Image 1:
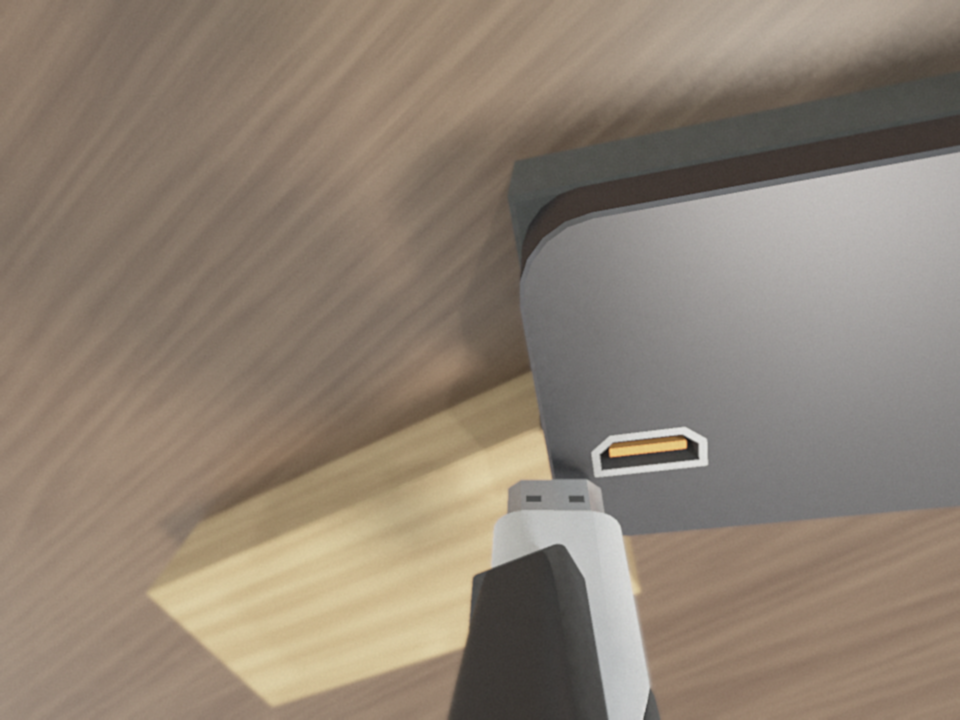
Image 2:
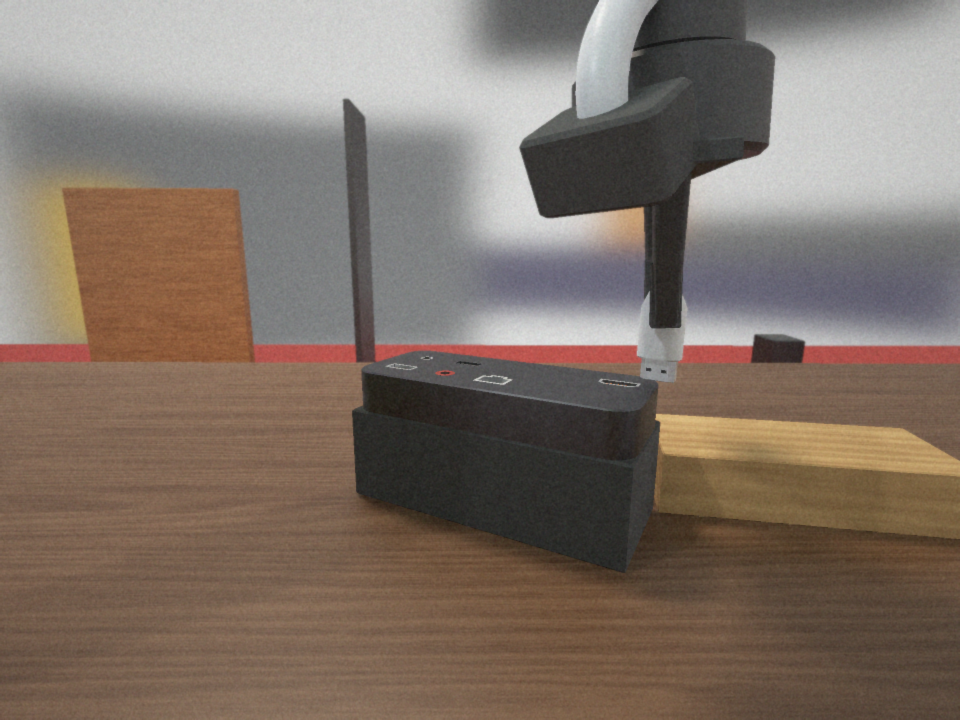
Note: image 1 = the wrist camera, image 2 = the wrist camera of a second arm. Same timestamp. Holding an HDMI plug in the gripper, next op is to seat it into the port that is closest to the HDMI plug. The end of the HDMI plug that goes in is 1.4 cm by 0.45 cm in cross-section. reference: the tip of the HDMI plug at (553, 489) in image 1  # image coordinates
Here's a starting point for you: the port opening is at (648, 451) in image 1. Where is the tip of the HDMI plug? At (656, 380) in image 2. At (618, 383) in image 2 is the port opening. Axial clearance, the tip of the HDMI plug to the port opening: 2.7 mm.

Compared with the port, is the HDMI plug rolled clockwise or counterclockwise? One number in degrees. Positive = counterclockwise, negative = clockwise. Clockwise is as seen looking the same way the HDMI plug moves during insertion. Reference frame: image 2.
-8
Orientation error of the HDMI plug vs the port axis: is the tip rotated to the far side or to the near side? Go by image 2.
Near side
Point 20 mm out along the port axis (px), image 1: (679, 552)
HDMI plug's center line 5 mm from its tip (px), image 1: (555, 513)
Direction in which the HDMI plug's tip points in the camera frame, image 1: [0.07, -0.52, 0.85]
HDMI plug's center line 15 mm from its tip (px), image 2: (660, 344)
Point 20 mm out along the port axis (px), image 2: (621, 336)
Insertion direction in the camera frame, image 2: [0.00, 0.97, 0.23]
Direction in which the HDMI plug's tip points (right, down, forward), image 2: [-0.04, 0.99, 0.16]
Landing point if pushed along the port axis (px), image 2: (656, 386)
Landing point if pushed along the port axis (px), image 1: (553, 478)
